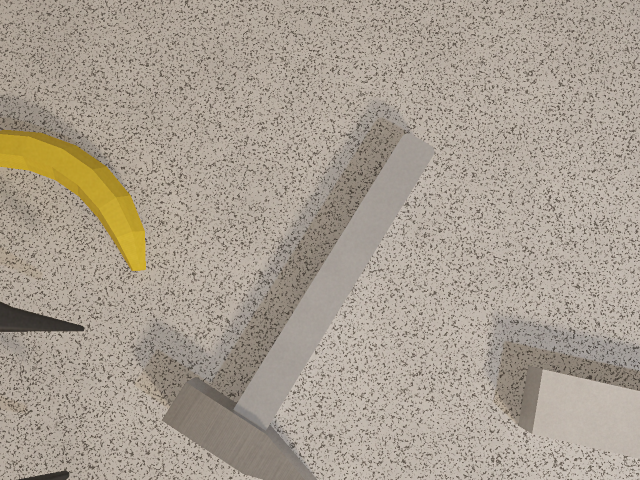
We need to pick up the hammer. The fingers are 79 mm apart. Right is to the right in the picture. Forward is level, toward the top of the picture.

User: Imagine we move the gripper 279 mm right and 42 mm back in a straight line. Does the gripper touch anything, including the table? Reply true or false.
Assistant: false
